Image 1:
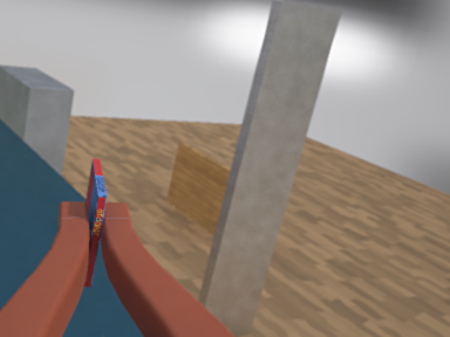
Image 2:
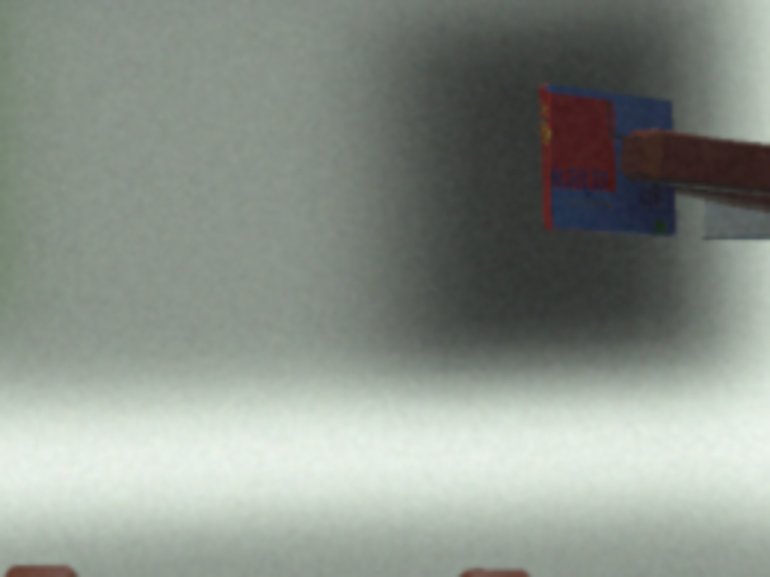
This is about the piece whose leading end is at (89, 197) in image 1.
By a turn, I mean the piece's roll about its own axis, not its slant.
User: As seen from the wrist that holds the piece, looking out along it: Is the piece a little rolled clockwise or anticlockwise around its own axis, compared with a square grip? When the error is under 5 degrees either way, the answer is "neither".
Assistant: clockwise
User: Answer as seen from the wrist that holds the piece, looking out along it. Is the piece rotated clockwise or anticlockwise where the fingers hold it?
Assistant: clockwise
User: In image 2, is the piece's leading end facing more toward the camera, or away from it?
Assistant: toward
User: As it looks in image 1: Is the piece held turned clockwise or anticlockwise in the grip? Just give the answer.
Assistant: clockwise
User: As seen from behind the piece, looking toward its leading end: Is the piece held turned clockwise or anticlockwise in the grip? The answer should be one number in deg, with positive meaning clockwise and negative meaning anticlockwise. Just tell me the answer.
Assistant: +7.6
